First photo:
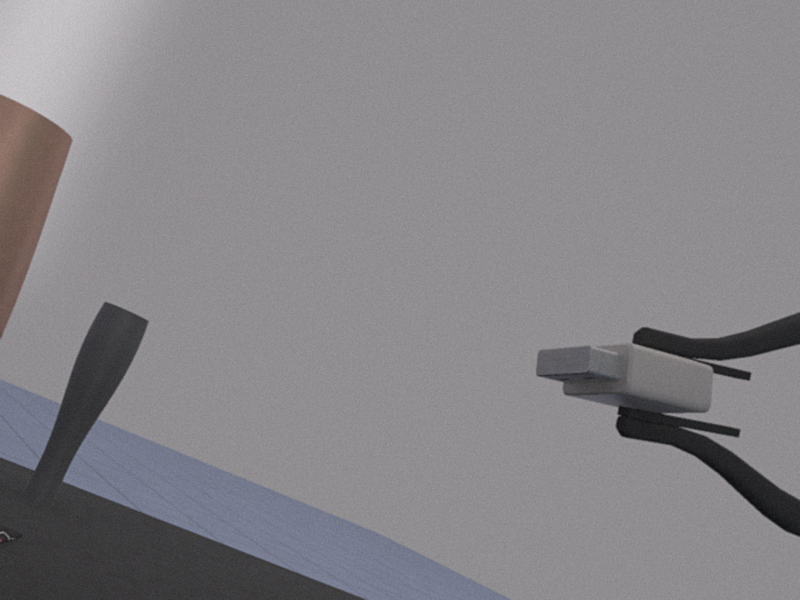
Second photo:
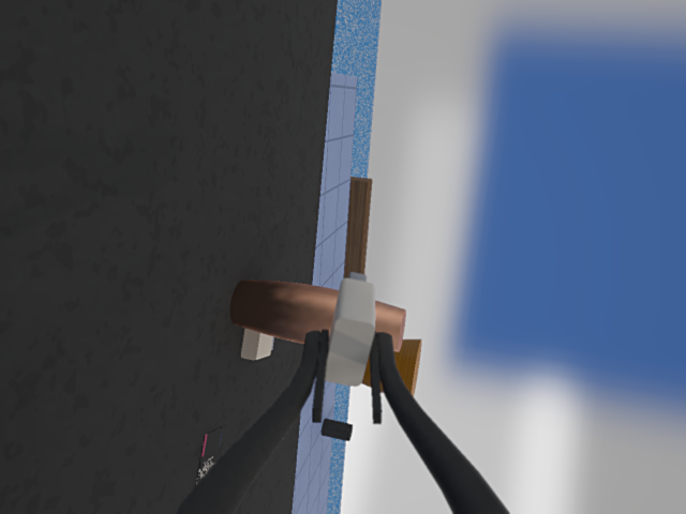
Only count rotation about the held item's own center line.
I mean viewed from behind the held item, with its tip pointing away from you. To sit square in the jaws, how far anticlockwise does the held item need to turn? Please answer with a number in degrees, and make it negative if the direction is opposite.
10
